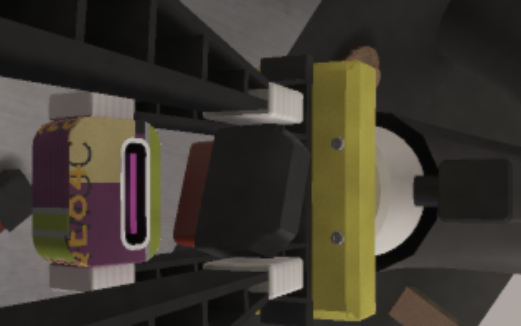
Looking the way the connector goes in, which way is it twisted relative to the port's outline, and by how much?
Clockwise, 18°
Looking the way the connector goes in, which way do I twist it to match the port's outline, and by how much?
Counterclockwise, 18°
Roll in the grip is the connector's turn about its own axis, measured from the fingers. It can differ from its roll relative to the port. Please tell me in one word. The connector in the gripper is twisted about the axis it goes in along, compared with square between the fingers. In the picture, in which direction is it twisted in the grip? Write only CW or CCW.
CW
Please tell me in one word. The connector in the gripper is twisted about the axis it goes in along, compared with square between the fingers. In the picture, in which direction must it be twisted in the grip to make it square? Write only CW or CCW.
CCW
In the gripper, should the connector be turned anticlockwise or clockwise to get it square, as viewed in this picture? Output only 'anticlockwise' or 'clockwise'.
anticlockwise
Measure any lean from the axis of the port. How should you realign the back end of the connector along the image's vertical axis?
Tilt it down
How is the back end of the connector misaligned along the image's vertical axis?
Tilted up
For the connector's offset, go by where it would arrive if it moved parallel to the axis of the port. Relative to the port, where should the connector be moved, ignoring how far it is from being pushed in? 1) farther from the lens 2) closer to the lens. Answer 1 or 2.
2
